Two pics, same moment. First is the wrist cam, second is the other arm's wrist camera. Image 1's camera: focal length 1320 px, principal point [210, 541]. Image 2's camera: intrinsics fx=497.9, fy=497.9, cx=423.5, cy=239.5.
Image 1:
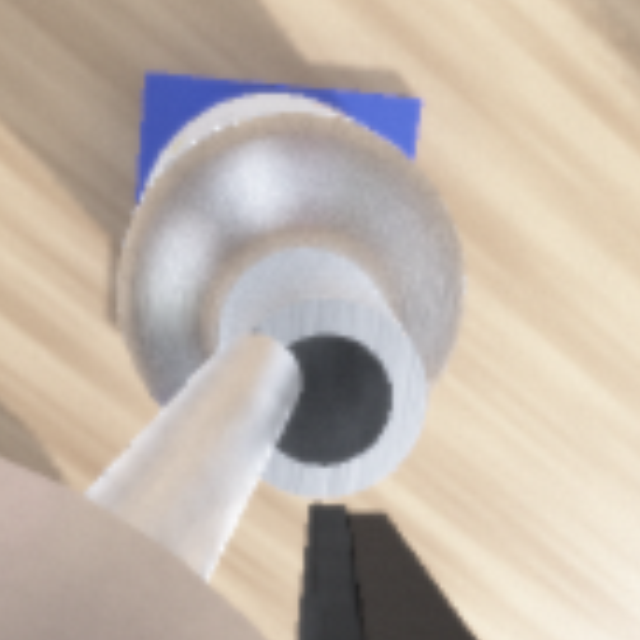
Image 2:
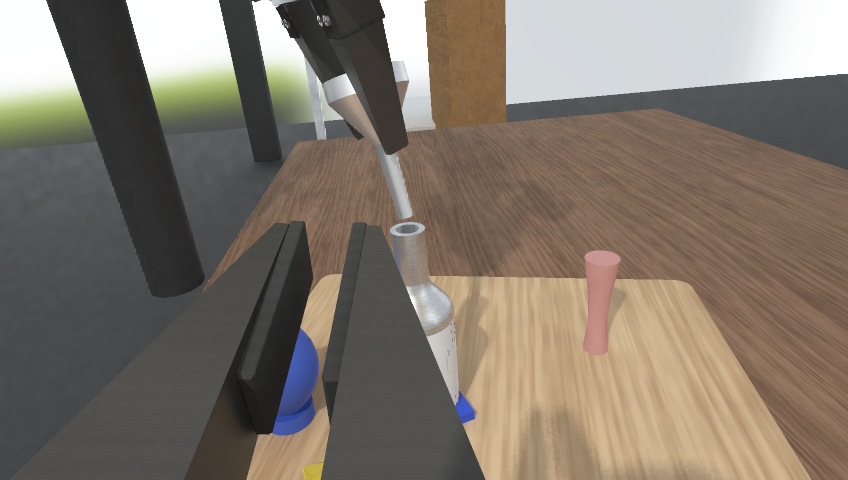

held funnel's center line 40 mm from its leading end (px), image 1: [113, 585]
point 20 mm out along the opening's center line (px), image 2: [404, 194]
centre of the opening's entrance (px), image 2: [407, 228]
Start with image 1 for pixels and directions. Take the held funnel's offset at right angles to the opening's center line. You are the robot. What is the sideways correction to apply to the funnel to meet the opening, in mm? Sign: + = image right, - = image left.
+7 mm
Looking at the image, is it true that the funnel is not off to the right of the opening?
Yes
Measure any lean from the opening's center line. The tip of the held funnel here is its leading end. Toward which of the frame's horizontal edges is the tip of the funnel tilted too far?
Toward the top edge
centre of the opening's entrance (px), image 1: [324, 401]
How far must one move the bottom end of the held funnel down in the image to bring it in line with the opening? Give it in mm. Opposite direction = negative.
3
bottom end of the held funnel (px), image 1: [254, 379]
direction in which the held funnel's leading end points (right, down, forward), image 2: [0.28, 0.93, 0.23]
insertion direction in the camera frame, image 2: [0.07, 0.91, 0.41]
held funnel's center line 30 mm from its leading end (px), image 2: [390, 165]
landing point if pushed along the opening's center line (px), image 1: [253, 369]
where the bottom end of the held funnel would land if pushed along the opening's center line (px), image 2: [406, 223]
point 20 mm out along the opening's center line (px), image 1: [345, 466]
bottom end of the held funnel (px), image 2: [406, 217]
